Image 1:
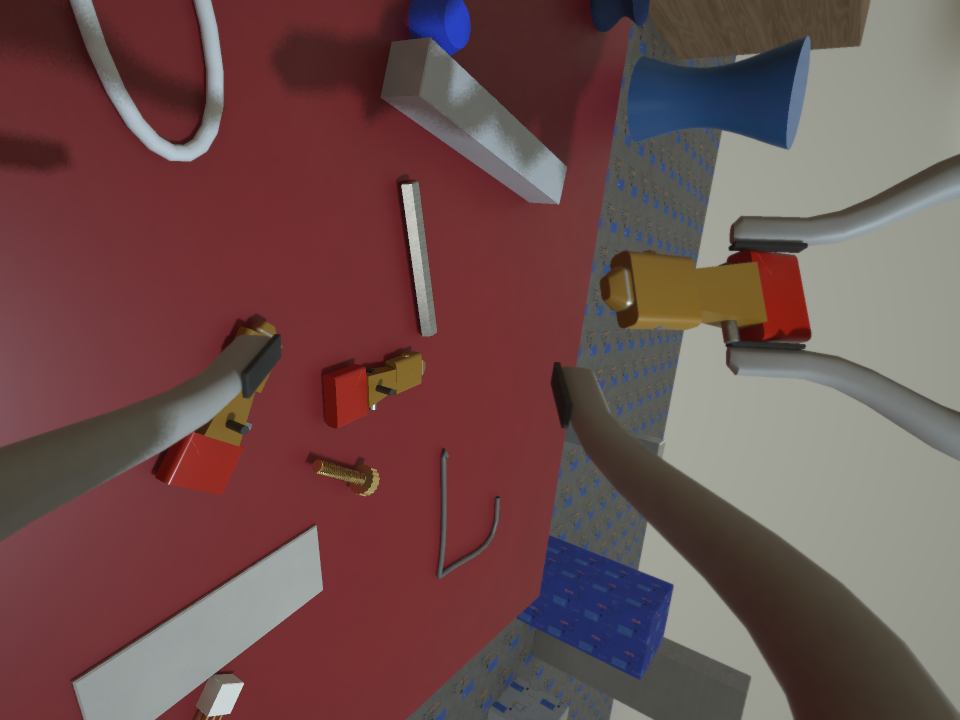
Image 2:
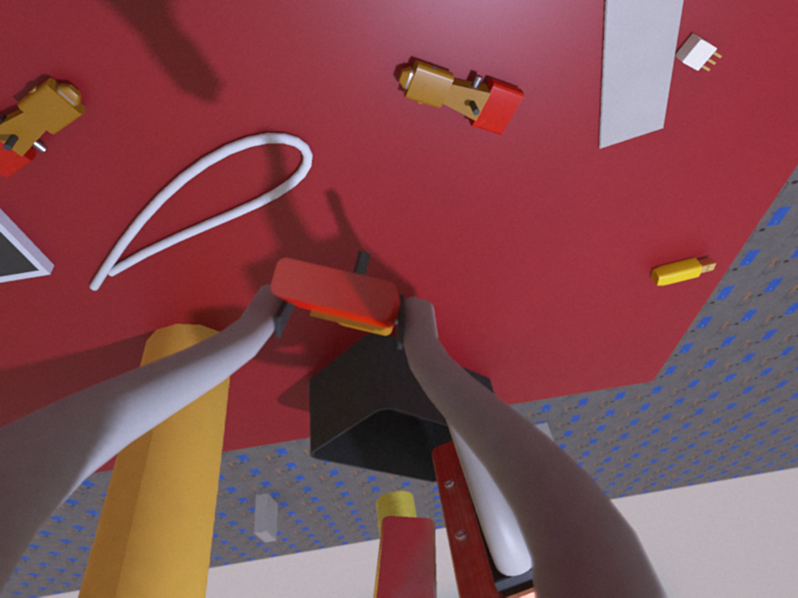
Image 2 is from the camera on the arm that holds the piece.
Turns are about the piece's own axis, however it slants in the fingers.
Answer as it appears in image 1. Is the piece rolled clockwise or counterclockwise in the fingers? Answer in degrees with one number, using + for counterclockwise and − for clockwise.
8
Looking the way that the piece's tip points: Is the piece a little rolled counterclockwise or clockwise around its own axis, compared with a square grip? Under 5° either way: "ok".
clockwise
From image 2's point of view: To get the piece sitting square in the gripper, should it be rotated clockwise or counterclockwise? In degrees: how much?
counterclockwise, 8°
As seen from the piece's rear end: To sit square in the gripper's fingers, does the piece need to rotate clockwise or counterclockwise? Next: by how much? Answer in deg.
counterclockwise, 8°
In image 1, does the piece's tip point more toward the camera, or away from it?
toward
